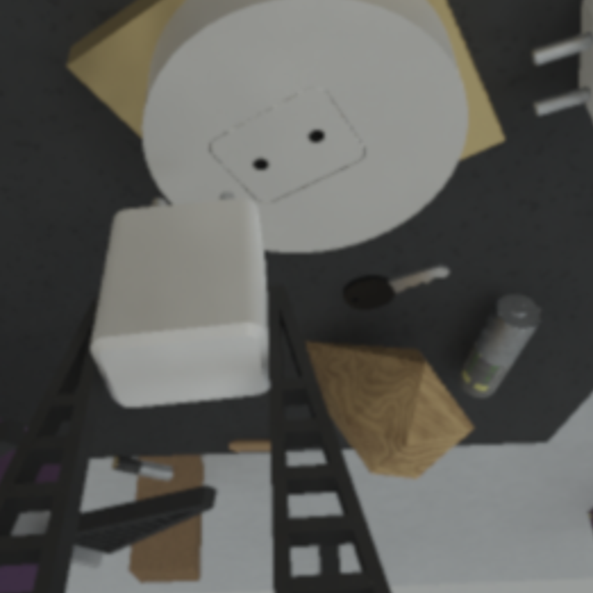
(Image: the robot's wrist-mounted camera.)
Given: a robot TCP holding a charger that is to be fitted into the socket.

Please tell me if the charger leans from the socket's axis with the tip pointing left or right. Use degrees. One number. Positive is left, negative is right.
1.5
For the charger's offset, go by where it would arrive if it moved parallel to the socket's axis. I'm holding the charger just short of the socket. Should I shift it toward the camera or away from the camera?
I should shift it toward the camera.
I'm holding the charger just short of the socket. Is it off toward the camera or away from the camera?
It's off away from the camera.
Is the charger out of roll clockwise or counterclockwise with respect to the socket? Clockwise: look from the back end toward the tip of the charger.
clockwise
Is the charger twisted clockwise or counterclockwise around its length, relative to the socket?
clockwise
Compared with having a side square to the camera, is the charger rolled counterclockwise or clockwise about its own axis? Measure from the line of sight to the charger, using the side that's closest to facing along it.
counterclockwise
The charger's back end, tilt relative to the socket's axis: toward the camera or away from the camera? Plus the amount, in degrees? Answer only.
toward, 9.8°
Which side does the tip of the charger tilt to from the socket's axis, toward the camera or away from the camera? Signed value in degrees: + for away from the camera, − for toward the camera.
9.8
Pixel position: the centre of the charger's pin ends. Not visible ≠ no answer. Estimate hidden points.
x=193, y=200
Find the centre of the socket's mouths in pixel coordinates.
x=288, y=150
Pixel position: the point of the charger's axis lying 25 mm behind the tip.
x=190, y=260
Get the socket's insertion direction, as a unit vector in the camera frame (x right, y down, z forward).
[-0.04, -0.84, 0.55]
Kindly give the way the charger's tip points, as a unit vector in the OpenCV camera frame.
[-0.07, -0.73, 0.68]
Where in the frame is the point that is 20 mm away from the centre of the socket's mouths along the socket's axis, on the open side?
x=290, y=201
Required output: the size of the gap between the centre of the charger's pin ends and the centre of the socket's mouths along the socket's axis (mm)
16 mm
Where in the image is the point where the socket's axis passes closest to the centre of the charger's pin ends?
x=290, y=190
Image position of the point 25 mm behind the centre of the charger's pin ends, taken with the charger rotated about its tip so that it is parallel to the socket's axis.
x=189, y=271
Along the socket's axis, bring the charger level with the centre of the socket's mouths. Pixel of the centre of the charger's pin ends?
x=195, y=160
